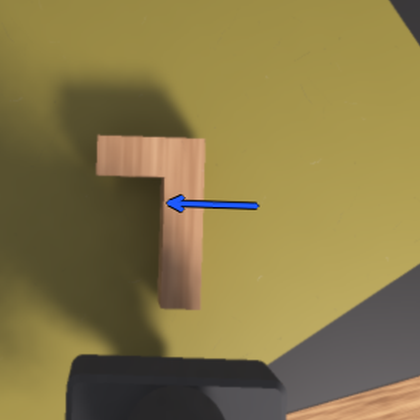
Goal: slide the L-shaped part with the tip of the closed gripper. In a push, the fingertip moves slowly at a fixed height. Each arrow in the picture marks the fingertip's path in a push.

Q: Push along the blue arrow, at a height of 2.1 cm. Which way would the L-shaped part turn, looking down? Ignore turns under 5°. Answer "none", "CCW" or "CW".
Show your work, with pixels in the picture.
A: The push goes from [255, 205] to [170, 203].
In the picture, it goes mostly left.
The center of mass is at [166, 203].
The push's line passes through the center of mass.
Pushing left, through the center of mass, slides it with almost no turn.
Answer: none
